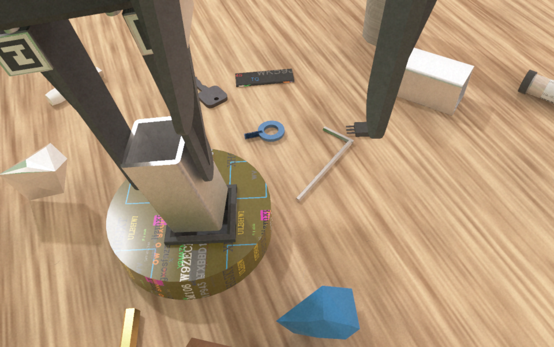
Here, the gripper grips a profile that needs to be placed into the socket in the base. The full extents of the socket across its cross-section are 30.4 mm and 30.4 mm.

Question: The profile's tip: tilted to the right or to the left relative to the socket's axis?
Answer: right

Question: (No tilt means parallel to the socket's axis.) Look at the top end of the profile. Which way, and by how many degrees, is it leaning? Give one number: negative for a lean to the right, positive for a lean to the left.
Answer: +11°

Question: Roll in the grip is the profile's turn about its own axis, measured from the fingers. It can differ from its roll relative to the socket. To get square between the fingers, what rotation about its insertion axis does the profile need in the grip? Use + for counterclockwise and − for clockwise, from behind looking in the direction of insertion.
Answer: 7°

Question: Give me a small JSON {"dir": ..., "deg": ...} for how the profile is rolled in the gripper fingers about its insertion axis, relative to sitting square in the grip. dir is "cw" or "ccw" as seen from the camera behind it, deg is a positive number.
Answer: {"dir": "cw", "deg": 7}

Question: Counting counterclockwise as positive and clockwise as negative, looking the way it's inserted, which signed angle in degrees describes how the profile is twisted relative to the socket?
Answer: -7°

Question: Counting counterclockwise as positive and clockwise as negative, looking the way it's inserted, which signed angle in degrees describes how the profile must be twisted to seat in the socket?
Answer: 7°

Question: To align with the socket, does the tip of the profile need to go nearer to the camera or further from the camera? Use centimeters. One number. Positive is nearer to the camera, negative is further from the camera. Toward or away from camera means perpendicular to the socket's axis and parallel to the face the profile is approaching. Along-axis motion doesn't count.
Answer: -0.24

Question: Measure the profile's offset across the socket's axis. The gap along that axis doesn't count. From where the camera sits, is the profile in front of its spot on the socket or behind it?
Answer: in front
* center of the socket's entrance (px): (201, 211)
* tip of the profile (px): (200, 208)
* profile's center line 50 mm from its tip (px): (166, 156)
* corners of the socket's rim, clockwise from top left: (179, 192), (228, 190), (226, 231), (173, 234)
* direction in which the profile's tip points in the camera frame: [0.21, 0.58, 0.79]
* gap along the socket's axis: 0.62 cm
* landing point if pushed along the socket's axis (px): (202, 214)
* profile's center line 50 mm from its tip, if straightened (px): (184, 149)
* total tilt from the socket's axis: 11°
